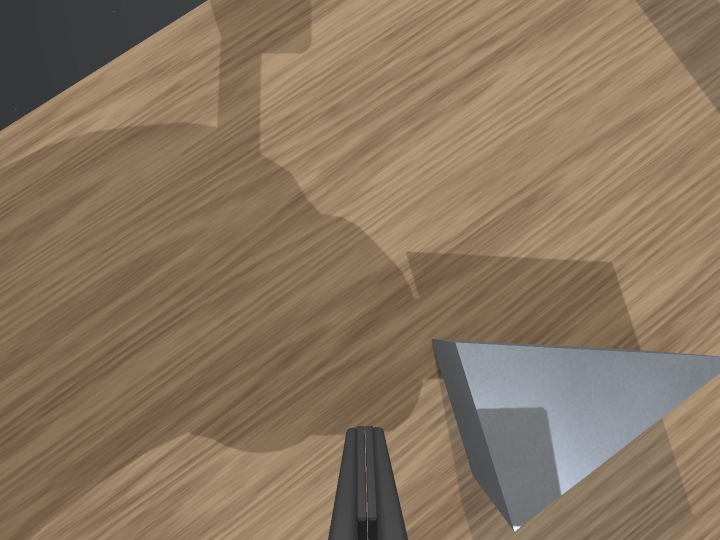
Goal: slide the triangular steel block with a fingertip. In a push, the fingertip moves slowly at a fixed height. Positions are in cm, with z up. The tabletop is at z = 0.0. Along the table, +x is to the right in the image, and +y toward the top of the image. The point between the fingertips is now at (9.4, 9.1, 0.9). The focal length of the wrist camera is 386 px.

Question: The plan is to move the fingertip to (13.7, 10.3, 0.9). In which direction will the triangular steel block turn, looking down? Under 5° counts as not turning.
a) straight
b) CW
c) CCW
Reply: a

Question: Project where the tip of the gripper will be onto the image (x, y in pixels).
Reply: (501, 398)

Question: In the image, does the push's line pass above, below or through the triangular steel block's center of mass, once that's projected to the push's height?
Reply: Through it
